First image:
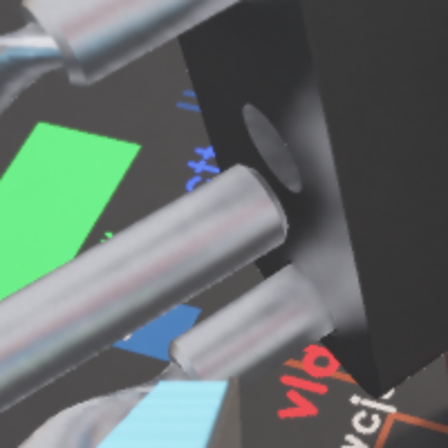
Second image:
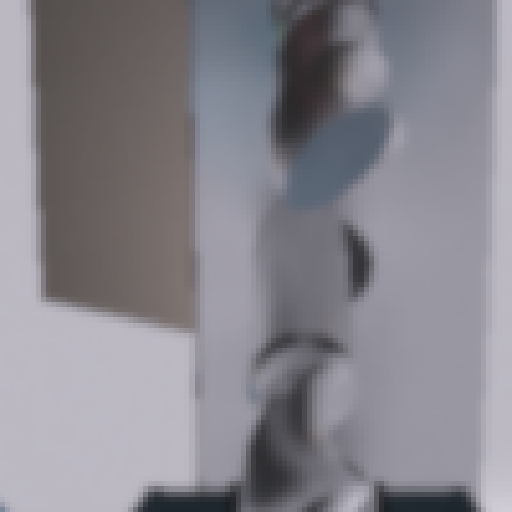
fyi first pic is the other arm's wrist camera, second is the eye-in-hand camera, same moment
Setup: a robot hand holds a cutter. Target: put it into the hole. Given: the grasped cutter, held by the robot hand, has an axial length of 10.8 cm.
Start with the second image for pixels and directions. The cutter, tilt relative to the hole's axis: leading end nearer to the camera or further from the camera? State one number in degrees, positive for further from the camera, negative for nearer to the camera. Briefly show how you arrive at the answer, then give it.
Leading end at [300, 239]
50 mm back along its center line: [302, 393]
If it were straight, that would be at [300, 376]
The difference has a component of 17.3 px further from the camera
At about 9.31 px/mm, that's 17.3 / 9.31 = 1.9 mm
Its tail end leans asin(1.9 / 50) = 2° that way, so its leading end points nearer to the camera
Final answer: -2

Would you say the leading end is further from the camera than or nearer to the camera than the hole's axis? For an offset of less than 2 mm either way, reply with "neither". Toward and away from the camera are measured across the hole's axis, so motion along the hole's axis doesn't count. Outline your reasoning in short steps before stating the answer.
The second image: leading end at [300, 239], hole at [323, 264]
The first image: leading end at [267, 199], hole at [272, 148]
Let g be the gap along the axis, d the offset away from the second image's camera, and s the offset to the right in the second image
s ≈ -2.9 mm
In the second image it looks -3.3 mm out along the axis: 0.29 g + 0.96 d + 0.02 s = -3.3
In the first image it looks 4.0 mm out along the axis: 0.97 g - 0.19 d + 0.17 s = 4.0
Solving: g = 3.7 mm, d = -4.5 mm
Final answer: nearer
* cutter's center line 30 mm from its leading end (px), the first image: [60, 320]
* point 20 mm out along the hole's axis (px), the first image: [138, 230]
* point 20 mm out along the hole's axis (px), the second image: [325, 313]
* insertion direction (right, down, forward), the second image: [0.00, -0.34, 0.94]
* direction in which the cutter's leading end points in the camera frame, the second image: [-0.01, -0.37, 0.93]
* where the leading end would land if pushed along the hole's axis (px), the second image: [300, 231]
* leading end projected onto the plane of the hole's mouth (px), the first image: [290, 184]

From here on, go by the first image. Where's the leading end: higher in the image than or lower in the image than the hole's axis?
lower

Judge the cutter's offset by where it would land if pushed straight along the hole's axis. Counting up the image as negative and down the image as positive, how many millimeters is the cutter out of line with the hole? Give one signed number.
+5.1 mm
